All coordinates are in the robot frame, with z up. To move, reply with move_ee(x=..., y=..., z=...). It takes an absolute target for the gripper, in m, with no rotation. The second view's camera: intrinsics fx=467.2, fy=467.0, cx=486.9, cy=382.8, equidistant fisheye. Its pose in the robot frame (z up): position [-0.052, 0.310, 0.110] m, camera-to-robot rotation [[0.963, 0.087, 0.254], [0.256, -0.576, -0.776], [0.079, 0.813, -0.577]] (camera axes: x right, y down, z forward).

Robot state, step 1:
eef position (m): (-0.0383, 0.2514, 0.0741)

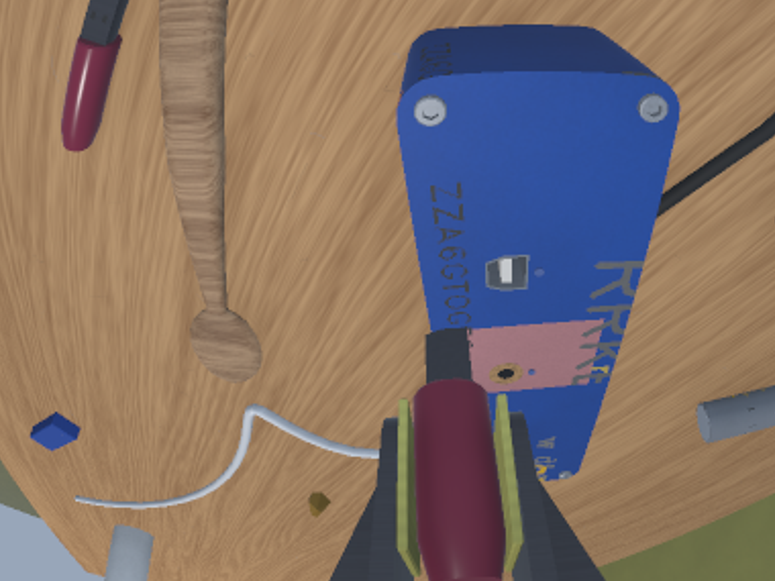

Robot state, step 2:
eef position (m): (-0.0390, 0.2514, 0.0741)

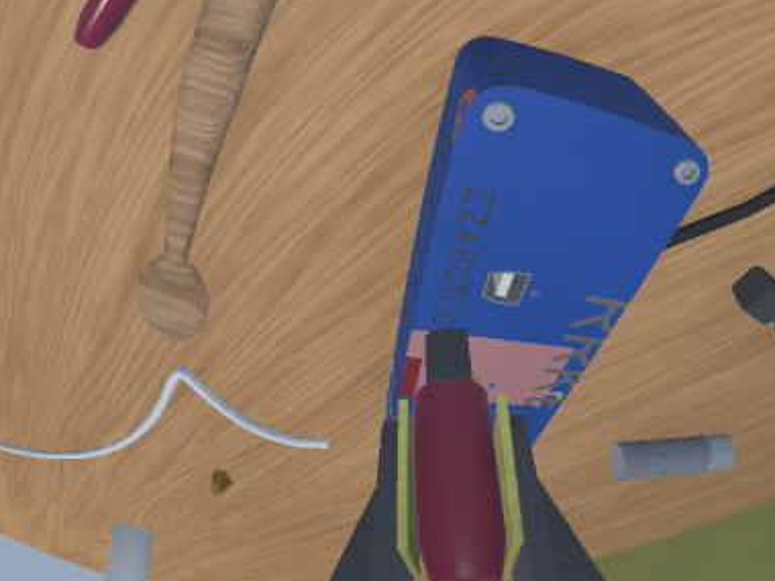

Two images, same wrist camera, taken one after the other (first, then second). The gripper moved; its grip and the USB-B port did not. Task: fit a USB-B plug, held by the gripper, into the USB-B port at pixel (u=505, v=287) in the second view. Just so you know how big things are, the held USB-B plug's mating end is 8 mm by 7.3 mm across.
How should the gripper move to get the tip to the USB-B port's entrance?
move_ee(x=-0.0261, y=0.2512, z=0.0567)

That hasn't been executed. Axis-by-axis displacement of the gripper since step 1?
(-0.0007, 0.0000, 0.0000)
